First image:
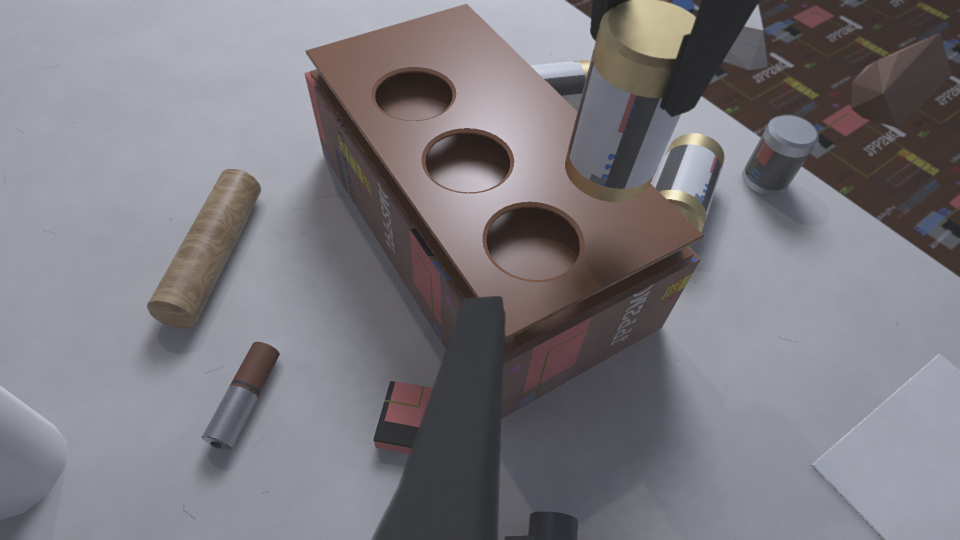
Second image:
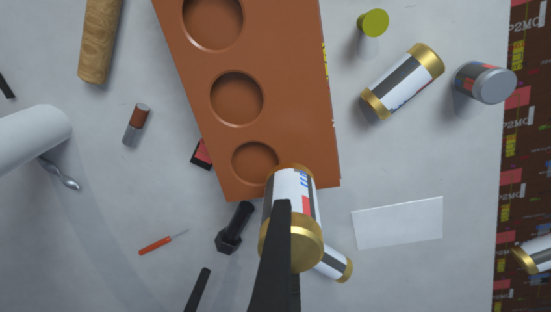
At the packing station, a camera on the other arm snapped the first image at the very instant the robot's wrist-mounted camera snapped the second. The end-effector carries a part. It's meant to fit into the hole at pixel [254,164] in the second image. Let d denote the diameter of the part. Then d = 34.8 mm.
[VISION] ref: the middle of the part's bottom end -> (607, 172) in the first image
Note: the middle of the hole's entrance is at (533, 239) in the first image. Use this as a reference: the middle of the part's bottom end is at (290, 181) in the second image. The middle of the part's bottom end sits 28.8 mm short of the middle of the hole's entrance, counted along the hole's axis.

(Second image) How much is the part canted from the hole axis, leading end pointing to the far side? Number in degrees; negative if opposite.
-2

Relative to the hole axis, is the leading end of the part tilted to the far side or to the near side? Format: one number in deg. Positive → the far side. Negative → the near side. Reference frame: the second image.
-2

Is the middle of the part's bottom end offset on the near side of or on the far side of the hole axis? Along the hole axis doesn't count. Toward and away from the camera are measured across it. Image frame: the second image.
Near side

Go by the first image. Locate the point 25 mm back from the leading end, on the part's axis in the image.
(623, 124)

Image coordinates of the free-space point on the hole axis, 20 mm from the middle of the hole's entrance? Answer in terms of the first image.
(539, 208)

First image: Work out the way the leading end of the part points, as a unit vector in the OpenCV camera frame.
[-0.06, 0.56, 0.82]

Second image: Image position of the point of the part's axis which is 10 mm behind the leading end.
(290, 189)

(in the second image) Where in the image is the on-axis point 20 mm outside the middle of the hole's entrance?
(251, 177)

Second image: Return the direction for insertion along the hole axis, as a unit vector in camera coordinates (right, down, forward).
[0.06, -0.47, 0.88]

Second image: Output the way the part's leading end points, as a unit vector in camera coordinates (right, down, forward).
[0.04, -0.50, 0.87]

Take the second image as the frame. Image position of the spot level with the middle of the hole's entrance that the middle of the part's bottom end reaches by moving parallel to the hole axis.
(290, 162)

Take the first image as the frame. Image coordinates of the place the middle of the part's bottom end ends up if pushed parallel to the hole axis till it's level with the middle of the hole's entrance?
(593, 219)
